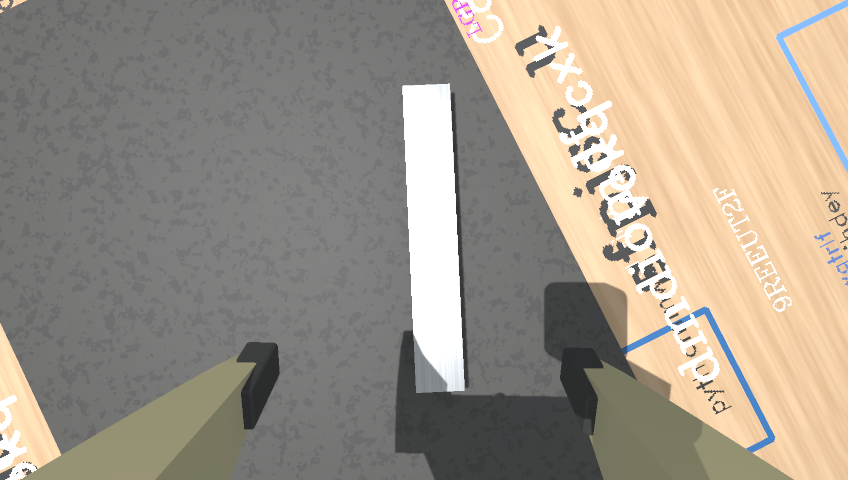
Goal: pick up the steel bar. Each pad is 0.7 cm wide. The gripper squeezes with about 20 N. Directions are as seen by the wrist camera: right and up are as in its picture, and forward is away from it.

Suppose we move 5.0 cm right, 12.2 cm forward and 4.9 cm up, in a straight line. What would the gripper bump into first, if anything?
Nothing
